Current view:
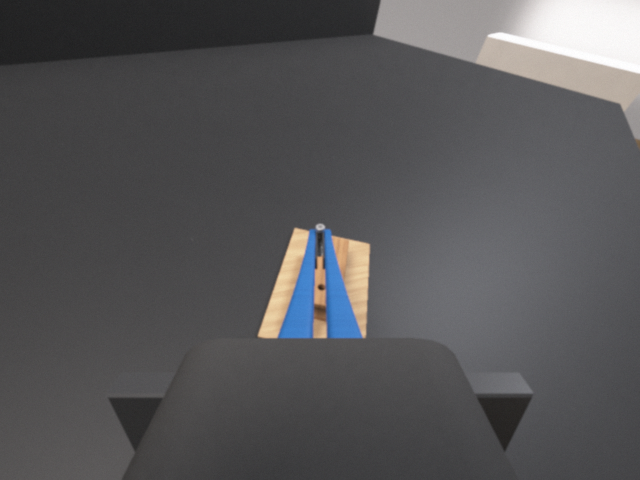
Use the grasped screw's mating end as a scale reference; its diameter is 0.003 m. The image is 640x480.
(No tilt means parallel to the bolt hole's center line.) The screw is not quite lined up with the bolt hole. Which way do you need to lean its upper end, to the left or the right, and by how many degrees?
To the right, 7°
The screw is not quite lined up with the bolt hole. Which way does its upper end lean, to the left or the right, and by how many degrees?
To the left, 7°
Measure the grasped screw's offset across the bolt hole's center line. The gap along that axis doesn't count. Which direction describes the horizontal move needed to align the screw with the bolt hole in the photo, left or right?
Right
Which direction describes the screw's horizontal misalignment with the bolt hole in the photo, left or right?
Left
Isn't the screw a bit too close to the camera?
No
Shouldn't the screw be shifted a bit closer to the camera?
Yes
